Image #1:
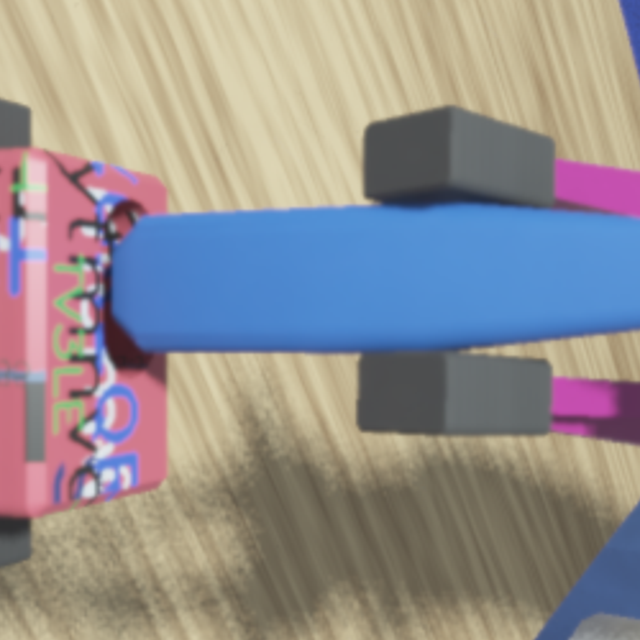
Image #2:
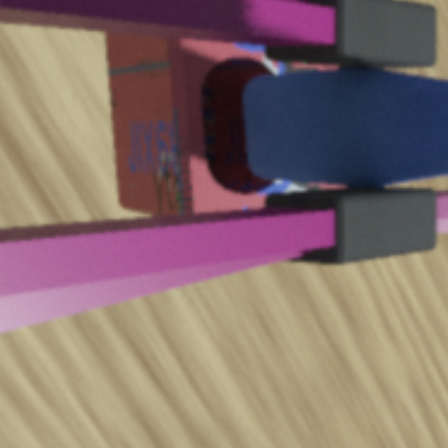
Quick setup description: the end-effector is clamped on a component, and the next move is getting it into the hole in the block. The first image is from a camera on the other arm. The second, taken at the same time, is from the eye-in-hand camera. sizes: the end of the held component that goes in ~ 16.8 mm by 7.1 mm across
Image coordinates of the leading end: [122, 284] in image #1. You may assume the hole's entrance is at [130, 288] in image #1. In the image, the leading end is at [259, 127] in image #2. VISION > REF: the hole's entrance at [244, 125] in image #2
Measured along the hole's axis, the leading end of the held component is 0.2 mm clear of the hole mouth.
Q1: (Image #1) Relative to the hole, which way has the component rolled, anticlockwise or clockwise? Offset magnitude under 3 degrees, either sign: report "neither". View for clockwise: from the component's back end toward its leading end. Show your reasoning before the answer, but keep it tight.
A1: Across its leading end, its midline runs from [121, 324] to [122, 243]
Matched to the hole, that would run from [121, 324] to [122, 243]
So it's rolled about 0°
=> neither
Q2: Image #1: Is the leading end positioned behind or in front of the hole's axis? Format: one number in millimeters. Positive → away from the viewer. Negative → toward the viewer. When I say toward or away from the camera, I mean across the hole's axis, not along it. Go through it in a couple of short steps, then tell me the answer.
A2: Image #1: leading end at [122, 284], hole at [130, 288]
Image #2: leading end at [259, 127], hole at [244, 125]
Let g be the gap along the axis, d the offset away from image #1's camera, and s the offset downward in image #1
s ≈ -0.5 mm
In image #1 it looks -1.1 mm out along the axis: 0.84 g + 0.55 d = -1.1
In image #2 it looks 2.2 mm out along the axis: 0.32 g - 0.94 d - 0.1 s = 2.2
Solving: g = 0.2 mm, d = -2.2 mm
=> -2.2
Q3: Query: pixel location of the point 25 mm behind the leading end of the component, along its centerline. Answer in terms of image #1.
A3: [306, 280]
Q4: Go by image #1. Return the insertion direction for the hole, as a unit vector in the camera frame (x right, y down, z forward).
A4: [-0.92, 0.00, 0.39]
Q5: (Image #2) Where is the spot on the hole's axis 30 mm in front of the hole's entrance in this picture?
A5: [319, 125]
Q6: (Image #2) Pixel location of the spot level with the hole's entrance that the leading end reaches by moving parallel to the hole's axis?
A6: [258, 127]
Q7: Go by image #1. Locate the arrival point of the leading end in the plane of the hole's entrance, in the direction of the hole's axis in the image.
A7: [120, 284]
